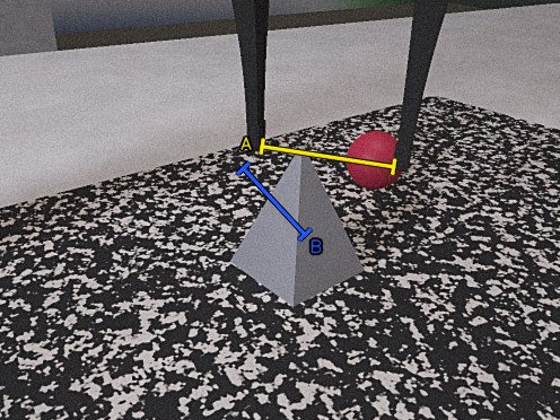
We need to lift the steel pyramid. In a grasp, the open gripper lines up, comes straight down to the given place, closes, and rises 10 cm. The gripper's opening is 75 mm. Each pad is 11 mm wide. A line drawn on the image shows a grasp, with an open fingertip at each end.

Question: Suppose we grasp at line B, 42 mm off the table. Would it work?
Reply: No
